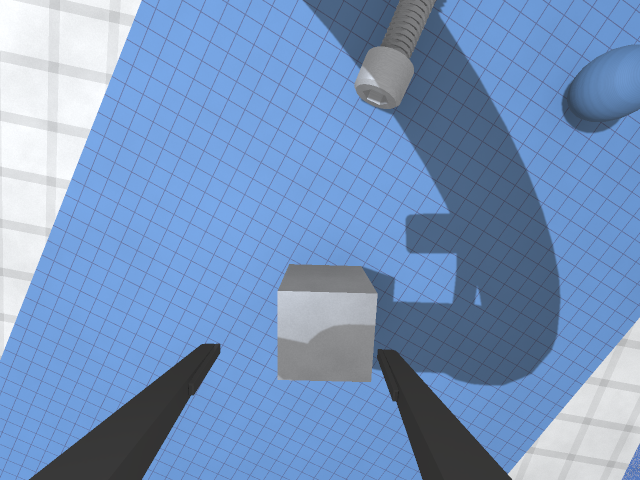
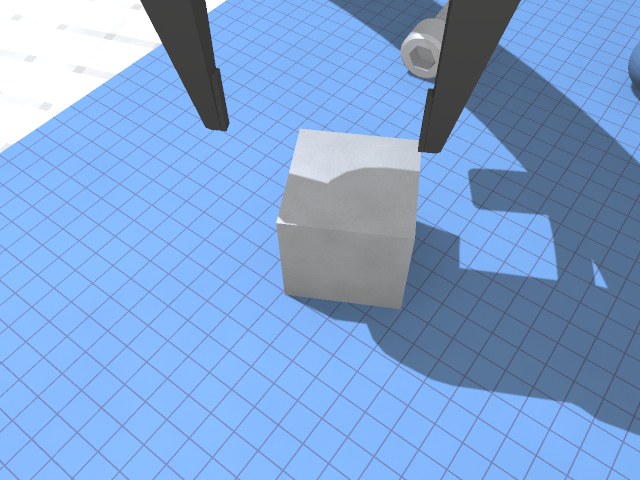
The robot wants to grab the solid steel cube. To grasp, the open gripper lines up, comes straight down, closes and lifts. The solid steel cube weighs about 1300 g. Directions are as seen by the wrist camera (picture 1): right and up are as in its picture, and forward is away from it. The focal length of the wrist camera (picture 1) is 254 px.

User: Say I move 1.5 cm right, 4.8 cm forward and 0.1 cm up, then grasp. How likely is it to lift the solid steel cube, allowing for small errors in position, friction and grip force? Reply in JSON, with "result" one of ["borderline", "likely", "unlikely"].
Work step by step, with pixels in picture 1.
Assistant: Open fingertips: [270, 316] and [382, 320]
Their height above the table: 2.6 cm
Way in: clear.
The fingers overlap it by 2.9 cm from their tips.
Width at the pads: 5.4 cm
Once gripped, the pads press on it head-on.
Weight: about 1300 g
Center of mass: [324, 315], 0.3 cm horizontally from the middle of where it's gripped
The pads can hold that.
Answer: {"result": "likely"}
